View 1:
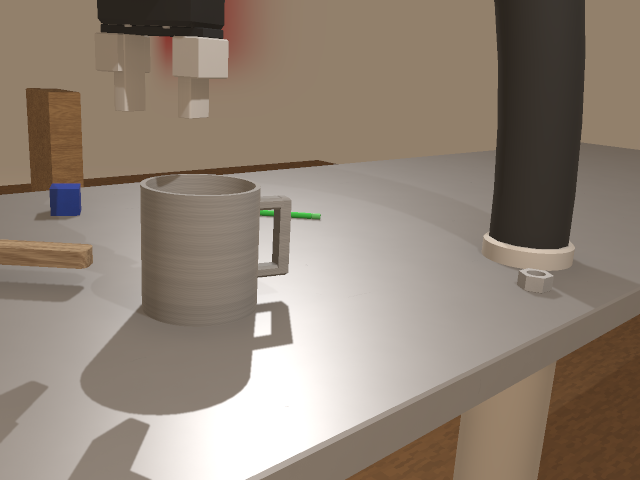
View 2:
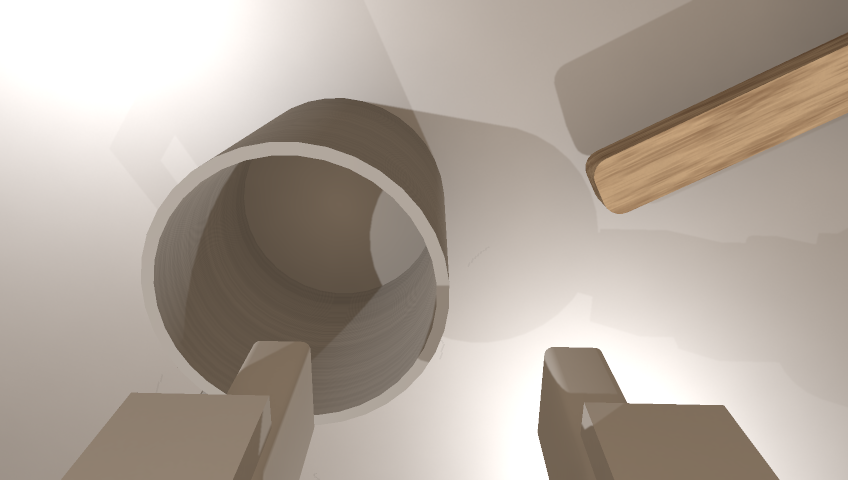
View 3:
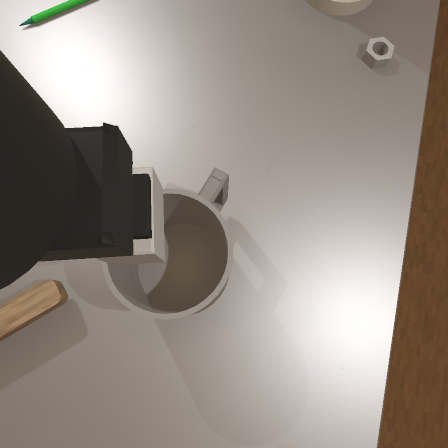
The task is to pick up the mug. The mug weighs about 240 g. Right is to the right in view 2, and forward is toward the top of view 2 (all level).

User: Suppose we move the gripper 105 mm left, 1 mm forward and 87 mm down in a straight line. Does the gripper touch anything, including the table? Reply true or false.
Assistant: true
